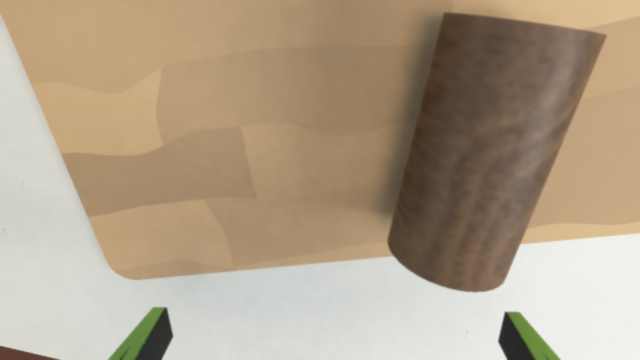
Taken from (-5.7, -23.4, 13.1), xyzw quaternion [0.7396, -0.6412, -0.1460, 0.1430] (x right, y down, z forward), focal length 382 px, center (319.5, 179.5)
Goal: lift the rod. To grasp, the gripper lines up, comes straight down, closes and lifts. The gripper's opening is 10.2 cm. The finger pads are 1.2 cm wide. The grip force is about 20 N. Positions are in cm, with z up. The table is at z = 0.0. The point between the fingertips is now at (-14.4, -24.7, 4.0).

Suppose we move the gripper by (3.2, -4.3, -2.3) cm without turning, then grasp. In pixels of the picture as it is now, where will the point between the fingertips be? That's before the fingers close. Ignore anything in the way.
(474, 218)

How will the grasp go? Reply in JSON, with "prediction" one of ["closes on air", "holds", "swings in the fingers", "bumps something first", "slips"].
{"prediction": "holds"}

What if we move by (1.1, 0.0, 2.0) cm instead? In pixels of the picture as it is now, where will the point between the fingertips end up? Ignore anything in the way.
(339, 350)

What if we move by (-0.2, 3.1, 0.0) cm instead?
(233, 316)
